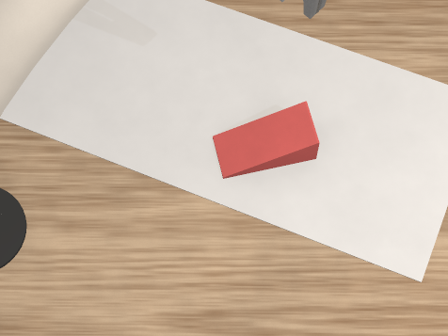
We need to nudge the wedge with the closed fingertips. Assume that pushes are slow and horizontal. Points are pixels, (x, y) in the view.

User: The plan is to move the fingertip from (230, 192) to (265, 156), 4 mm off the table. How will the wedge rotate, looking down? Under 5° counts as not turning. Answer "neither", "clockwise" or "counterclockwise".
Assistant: clockwise
